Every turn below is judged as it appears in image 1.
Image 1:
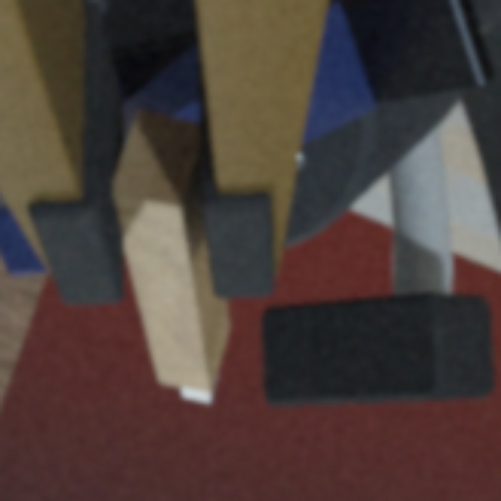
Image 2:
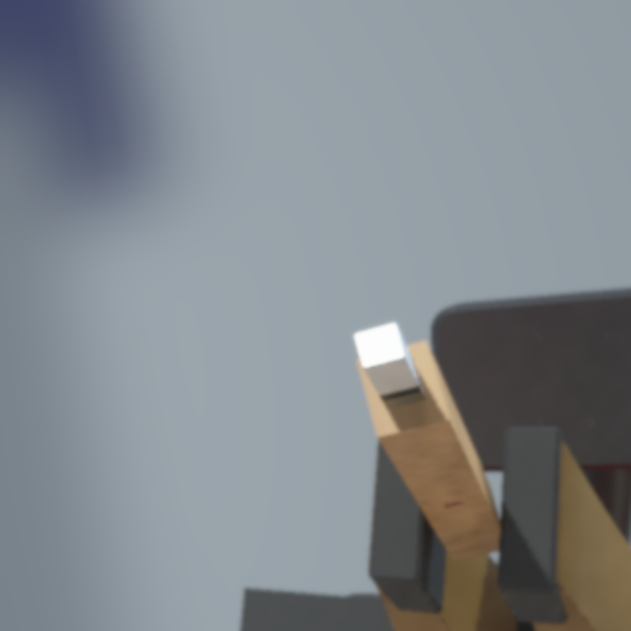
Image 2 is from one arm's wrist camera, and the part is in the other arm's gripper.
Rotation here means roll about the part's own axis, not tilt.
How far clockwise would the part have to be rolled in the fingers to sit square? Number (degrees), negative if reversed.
-16
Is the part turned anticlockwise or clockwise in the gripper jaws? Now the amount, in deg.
Clockwise, 16°
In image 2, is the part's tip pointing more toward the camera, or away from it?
Toward
